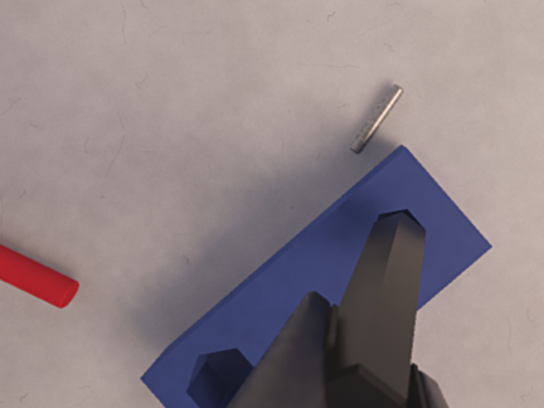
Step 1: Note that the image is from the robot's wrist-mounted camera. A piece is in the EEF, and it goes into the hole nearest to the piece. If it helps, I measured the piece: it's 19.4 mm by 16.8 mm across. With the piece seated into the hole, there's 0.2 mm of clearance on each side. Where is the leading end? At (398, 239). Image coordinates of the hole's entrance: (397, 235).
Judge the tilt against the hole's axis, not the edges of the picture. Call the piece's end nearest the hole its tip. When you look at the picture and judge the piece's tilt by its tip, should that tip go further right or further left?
The tip should go further left.

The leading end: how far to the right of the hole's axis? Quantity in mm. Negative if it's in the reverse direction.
-0.7

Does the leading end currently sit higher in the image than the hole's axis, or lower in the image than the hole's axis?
Higher

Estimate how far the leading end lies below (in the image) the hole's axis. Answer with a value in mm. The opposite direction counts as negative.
-1.5

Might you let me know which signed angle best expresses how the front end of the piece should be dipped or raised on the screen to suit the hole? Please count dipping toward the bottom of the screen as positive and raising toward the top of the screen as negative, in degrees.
+7°

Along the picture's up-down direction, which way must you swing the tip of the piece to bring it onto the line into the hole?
Downward

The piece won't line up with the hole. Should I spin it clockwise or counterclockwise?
Spin it 12° clockwise.

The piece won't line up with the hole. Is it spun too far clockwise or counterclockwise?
It's spun 12° too far counterclockwise.

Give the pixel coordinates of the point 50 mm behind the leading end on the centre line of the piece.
(380, 311)

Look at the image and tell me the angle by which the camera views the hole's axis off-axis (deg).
12°

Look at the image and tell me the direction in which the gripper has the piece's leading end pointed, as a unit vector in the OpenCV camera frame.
[0.17, -0.14, 0.98]

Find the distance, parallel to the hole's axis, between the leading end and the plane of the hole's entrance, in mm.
Hard to tell from nearly end-on: about 6 to 27 mm. A look from the side would settle it.

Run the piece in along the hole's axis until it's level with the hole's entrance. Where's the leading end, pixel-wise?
(396, 231)

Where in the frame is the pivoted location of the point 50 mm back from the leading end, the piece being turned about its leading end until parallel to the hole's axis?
(412, 286)
